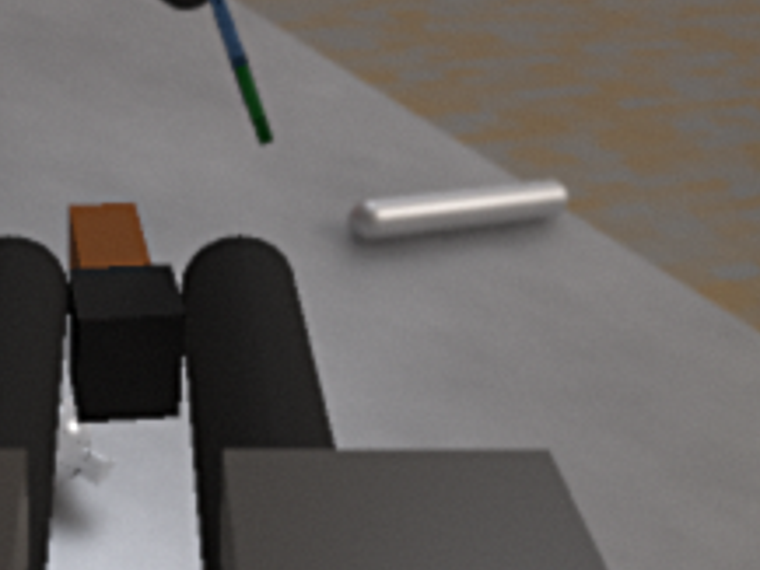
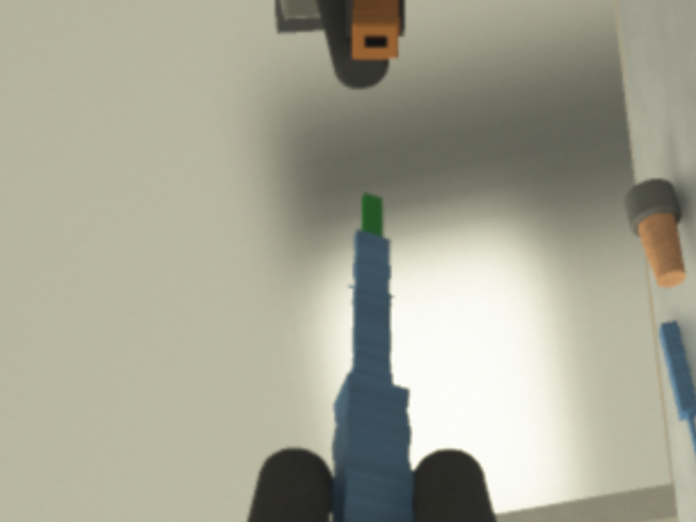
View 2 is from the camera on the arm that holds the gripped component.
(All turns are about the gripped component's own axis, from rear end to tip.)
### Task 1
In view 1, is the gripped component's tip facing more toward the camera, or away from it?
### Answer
Toward

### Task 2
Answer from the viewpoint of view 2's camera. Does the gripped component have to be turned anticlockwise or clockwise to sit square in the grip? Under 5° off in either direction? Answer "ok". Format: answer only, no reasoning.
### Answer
Anticlockwise
